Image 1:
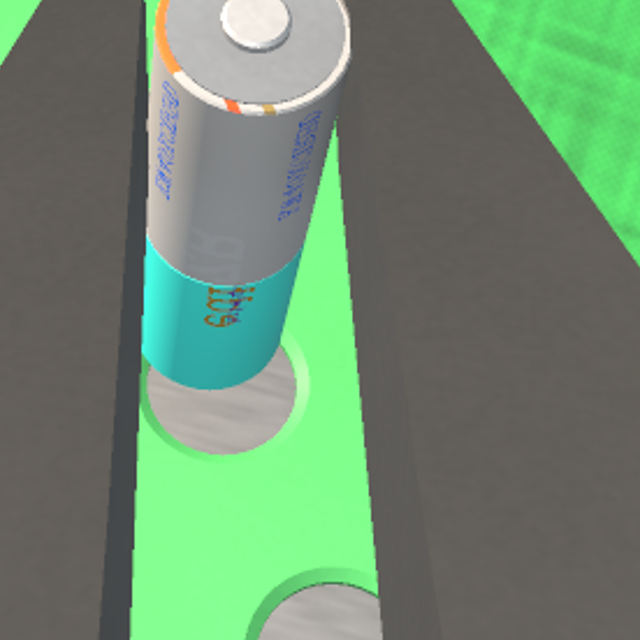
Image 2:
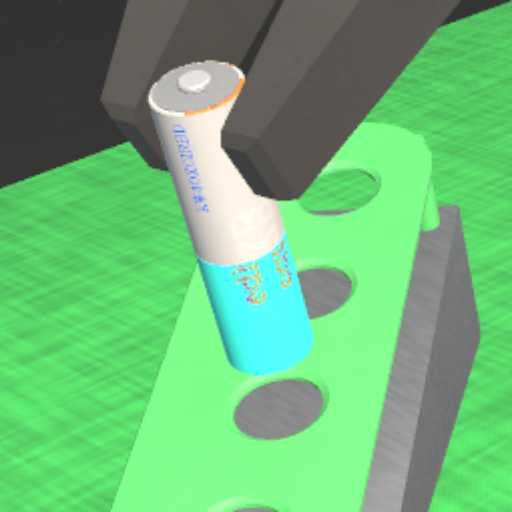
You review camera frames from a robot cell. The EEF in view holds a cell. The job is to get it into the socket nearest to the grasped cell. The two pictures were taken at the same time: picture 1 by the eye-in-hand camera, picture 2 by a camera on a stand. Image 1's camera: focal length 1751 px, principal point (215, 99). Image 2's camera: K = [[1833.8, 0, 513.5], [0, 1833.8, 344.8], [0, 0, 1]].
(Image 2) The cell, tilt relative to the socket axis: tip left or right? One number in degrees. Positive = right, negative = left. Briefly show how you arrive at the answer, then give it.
Tip at (270, 347)
50 mm back along its center line: (195, 86)
If it were straight, that would be at (198, 89)
The difference has a component of 2.1 px left
At about 6.99 px/mm, that's 2.1 / 6.99 = 0.3 mm
Its back end leans asin(0.3 / 50) = 0° that way
=> 0

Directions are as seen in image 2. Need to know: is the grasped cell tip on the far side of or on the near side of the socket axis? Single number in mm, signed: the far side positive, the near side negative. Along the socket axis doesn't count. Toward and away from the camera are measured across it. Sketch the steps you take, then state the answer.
Image 2: tip at (270, 347), socket at (276, 403)
Image 1: tip at (207, 321), socket at (222, 380)
Let g be the gap along the axis, d the offset away from image 2's camera, and s the offset to the right in image 2
s ≈ 1.5 mm
In image 2 it looks 9.0 mm out along the axis: 0.75 g + 0.66 d = 9.0
In image 1 it looks 5.3 mm out along the axis: 0.4 g - 0.59 d - 0.7 s = 5.3
Solving: g = 13.4 mm, d = -1.6 mm
=> -1.6

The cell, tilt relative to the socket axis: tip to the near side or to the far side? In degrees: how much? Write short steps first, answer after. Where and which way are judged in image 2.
Tip at (270, 347)
50 mm back along its center line: (195, 86)
If it were straight, that would be at (198, 89)
The difference has a component of 4.4 px to the far side
At about 3.66 px/mm, that's 4.4 / 3.66 = 1.2 mm
Its back end leans asin(1.2 / 50) = 1° that way, so its tip points to the near side
=> near side, 1 deg

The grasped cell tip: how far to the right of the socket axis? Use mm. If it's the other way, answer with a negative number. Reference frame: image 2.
1.5

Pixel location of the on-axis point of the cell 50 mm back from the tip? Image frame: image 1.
(255, 26)

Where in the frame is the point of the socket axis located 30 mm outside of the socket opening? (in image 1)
(241, 241)

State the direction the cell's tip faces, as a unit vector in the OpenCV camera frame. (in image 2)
[0.13, 0.76, 0.64]

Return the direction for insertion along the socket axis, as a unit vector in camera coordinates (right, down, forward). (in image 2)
[0.12, 0.74, 0.66]

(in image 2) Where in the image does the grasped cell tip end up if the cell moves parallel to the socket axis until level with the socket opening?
(287, 407)

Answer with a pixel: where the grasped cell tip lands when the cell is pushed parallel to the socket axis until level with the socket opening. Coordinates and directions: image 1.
(201, 378)
